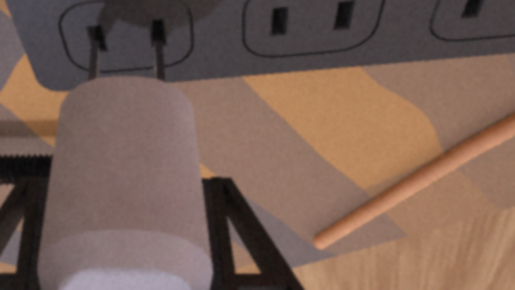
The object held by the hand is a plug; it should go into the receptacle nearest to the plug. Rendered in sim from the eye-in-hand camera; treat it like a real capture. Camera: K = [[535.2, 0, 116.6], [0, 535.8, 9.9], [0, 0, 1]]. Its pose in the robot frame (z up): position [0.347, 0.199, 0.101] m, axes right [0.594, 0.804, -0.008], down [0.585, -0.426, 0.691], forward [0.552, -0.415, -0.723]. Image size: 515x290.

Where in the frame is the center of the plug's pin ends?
(126, 51)
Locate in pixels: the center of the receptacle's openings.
(127, 36)
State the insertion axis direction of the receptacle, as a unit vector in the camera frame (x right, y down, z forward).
[0.01, -0.69, 0.72]
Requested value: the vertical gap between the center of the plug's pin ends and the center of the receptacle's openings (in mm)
4.0
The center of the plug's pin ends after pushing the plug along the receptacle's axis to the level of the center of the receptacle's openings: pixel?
(126, 36)
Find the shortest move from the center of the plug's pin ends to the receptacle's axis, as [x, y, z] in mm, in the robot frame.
[-0.1, 0.1, 0.0]
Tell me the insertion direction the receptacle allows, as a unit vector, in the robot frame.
[0.00, 0.00, -1.00]
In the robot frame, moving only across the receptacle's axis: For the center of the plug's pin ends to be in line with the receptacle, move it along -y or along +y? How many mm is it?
0.1 mm +y
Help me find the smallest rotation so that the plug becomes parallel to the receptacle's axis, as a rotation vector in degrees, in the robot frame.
[3, 6, 0]
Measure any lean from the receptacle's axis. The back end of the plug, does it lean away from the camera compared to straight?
No
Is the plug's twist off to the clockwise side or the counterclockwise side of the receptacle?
clockwise
